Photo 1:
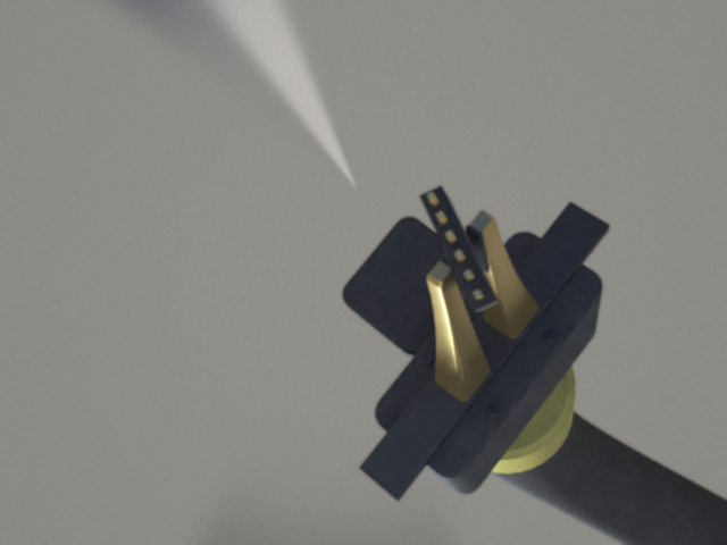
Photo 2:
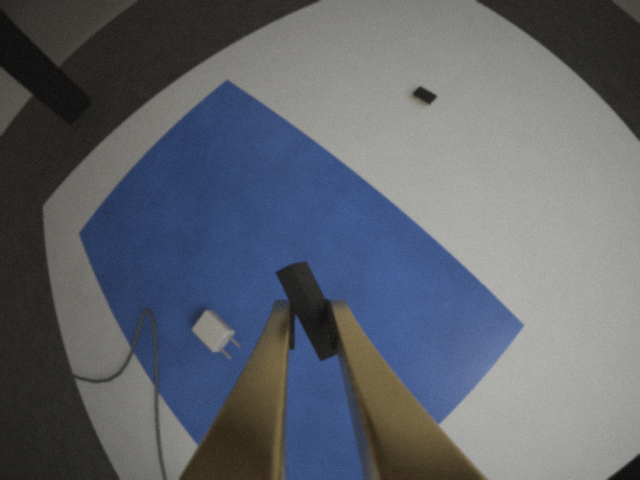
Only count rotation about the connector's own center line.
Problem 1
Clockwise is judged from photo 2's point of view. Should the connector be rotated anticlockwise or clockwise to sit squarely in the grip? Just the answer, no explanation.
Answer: clockwise
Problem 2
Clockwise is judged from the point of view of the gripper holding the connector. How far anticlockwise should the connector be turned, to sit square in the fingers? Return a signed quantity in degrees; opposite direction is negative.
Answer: -28
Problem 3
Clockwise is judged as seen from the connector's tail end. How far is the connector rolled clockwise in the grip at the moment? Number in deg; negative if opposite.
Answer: -28
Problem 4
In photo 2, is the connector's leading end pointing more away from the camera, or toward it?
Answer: away
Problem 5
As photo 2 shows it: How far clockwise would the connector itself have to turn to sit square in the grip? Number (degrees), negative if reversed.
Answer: 28
